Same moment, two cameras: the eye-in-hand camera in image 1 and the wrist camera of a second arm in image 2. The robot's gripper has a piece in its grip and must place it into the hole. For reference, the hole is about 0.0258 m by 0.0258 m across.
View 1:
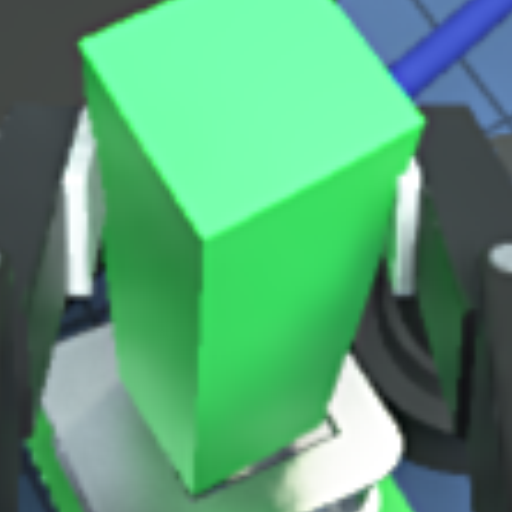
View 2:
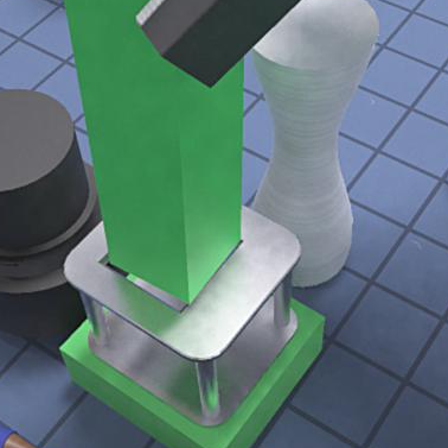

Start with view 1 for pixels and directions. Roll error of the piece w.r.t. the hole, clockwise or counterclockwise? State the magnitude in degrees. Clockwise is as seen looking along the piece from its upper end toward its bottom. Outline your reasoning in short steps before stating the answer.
Across its bottom, its midline runs from [154, 435] to [283, 368]
Matched to the hole, that would run from [152, 430] to [286, 372]
So it's rolled about 4° counterclockwise
Answer: Counterclockwise, 4°
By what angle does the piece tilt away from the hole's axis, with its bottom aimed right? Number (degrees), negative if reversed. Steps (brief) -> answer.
Bottom at [220, 402]
50 mm back along its center line: [229, 304]
If it were straight, that would be at [222, 287]
The difference has a component of 7.3 px right
At about 7.32 px/mm, that's 7.3 / 7.32 = 1.0 mm
Its upper end leans asin(1.0 / 50) = 1° that way, so its bottom points left
Answer: -1
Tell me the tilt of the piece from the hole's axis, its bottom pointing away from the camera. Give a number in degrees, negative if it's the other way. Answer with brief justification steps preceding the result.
If it were straight, the piece would be seen about 19° from end-on
It's seen about 16° from end-on
Its upper end leans 19 - 16 = 3° toward the camera, so its bottom points away from the camera
Answer: 3
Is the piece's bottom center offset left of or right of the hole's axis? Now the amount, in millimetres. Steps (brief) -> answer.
Bottom at [220, 402], hole at [230, 401]
Gap along the axis ≈ 1.9 mm
Pushed straight in, it lands at [220, 405]
Its miss has a component of 10.2 px left
Scale that way ≈ 5.98 px/mm
Offset = 10.2 / 5.98 = 1.7 mm
Answer: Left, 1.7 mm
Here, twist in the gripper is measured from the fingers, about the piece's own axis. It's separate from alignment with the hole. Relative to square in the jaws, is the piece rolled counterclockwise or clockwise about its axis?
Counterclockwise
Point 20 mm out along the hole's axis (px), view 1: [232, 361]
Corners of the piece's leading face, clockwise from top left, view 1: [118, 375], [245, 311], [322, 425], [192, 496]
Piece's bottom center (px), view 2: [176, 250]
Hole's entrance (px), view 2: [171, 251]
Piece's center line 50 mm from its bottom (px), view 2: [165, 108]
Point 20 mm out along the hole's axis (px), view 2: [164, 204]
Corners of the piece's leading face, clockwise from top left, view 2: [164, 202], [240, 239], [189, 304], [110, 263]
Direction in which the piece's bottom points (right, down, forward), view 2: [-0.01, 0.64, 0.77]
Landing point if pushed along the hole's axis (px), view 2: [176, 255]
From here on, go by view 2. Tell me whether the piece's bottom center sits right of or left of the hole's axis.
Right
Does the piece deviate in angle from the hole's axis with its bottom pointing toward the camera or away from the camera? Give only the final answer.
Toward
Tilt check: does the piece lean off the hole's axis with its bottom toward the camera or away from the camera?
Toward
